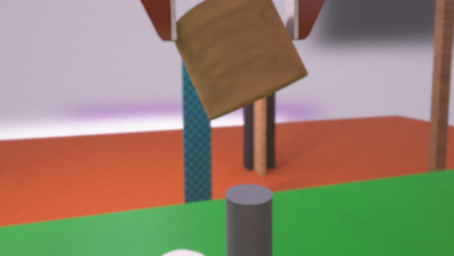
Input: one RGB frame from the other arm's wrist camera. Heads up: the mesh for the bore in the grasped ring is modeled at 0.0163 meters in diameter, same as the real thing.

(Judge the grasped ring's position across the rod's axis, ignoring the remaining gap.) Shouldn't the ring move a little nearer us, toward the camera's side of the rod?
No
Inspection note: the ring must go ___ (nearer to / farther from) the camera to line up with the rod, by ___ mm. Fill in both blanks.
Farther from, 10 mm
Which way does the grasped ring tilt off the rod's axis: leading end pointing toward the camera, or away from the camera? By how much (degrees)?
10.2° toward
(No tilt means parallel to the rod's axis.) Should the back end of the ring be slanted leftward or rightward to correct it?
It should be slanted rightward.
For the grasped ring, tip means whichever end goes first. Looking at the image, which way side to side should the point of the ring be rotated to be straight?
Left
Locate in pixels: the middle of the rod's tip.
(248, 193)
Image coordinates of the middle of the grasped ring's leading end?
(258, 98)
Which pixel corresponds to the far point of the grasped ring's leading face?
(261, 99)
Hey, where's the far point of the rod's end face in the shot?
(249, 184)
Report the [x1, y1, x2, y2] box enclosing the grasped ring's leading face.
[210, 74, 308, 121]
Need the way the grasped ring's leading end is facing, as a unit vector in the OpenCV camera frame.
[0.42, 0.90, -0.09]
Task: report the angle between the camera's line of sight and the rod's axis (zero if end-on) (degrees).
65.7
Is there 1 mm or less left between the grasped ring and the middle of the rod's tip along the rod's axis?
no
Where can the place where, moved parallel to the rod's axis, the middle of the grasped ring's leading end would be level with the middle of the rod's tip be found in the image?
(259, 212)
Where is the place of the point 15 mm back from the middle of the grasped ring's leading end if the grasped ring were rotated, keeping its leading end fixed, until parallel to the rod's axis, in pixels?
(258, 28)
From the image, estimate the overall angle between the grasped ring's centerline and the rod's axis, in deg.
26.6
